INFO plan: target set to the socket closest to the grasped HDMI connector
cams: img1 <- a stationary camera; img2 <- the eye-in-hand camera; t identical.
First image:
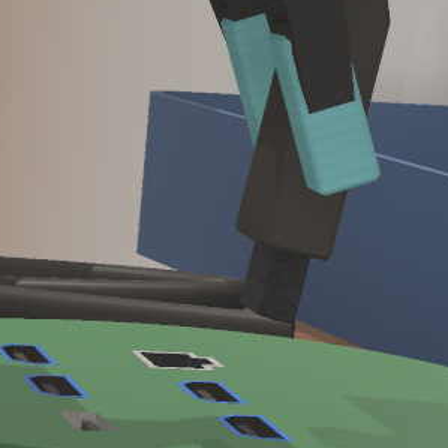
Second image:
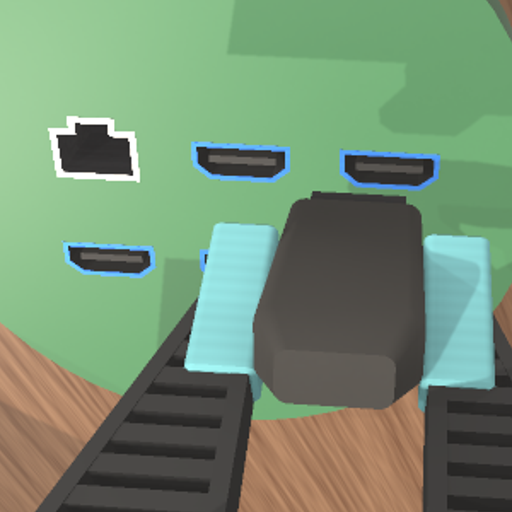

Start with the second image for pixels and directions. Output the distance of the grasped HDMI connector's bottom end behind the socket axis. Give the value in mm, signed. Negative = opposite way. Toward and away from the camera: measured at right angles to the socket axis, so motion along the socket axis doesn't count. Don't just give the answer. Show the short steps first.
The second image: tip at [358, 206], socket at [389, 170]
The first image: tip at [264, 312], socket at [251, 427]
Let g be the gap along the axis, d the offset away from the second image's camera, and s the offset to the right in the second image
s ≈ -4.3 mm
In the second image it looks 5.7 mm out along the axis: 0.49 g + 0.87 d + 0.03 s = 5.7
In the first image it looks 14.9 mm out along the axis: 0.98 g - 0.04 d - 0.18 s = 14.9
Solving: g = 14.4 mm, d = -1.4 mm
Answer: -1.4
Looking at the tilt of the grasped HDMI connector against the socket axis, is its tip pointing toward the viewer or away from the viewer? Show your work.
Tip at [358, 206]
30 mm back along its center line: [345, 301]
If it were straight, that would be at [344, 336]
The difference has a component of 32.7 px toward the viewer
At about 6.57 px/mm, that's 32.7 / 6.57 = 5.0 mm
Its back end leans asin(5.0 / 30) = 10° that way, so its tip points away from the viewer
Answer: Away
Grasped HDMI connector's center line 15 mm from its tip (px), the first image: [292, 200]
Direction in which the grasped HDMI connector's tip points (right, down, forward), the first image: [-0.25, 0.97, 0.02]
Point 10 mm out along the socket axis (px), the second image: [387, 201]
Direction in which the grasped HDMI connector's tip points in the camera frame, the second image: [0.05, -0.36, 0.93]
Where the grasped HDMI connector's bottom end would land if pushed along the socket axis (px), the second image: [363, 161]
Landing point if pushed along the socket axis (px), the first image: [254, 421]
